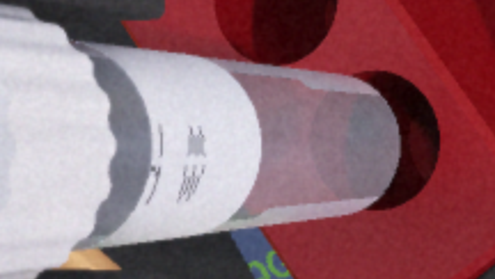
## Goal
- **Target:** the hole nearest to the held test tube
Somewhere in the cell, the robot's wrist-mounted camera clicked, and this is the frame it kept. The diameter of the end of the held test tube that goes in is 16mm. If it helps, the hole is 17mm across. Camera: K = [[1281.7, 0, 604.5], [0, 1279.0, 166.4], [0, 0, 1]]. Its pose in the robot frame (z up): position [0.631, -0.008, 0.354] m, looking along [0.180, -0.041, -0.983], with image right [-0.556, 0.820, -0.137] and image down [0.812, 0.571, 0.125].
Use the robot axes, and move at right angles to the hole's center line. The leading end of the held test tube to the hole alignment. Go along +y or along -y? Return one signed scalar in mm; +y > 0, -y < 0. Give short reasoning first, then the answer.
Move toward the bottom of the picture ≈ -0.4 mm, along [0.80, 0.59, 0.10]
Move to the far side ≈ 0.2 mm, along [0.60, -0.79, -0.12]
y: -0.4 × 0.59 + 0.2 × -0.79 = -0.4 mm
Final answer: -0.4

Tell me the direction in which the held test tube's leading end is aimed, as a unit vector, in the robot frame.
[0.04, 0.13, -0.99]

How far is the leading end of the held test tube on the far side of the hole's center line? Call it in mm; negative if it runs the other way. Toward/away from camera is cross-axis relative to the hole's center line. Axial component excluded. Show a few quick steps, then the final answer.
Leading end at (337, 145), hole at (374, 140)
Gap along the axis ≈ 10.4 mm
Pushed straight in, it lands at (376, 144)
Its miss has a component of 1.9 px to the near side
Scale that way ≈ 7.63 px/mm
Offset = 1.9 / 7.63 = 0.2 mm
Final answer: -0.2

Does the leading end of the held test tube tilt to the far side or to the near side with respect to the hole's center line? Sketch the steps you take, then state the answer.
Leading end at (337, 145)
50 mm back along its center line: (55, 145)
If it were straight, that would be at (32, 153)
The difference has a component of 23.0 px to the near side
At about 11.4 px/mm, that's 23.0 / 11.4 = 2.0 mm
Its tail end leans asin(2.0 / 50) = 2° that way, so its leading end points to the far side
Final answer: Far side

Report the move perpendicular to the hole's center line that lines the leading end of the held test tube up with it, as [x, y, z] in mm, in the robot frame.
[-0.2, -0.4, -0.1]
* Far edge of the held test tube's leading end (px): (278, 146)
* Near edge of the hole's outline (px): (440, 138)
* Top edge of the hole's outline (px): (372, 70)
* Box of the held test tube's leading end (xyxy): [278, 81, 396, 208]
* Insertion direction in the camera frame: [0.26, -0.03, 0.97]
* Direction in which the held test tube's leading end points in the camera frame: [0.22, -0.02, 0.98]
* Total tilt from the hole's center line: 2°
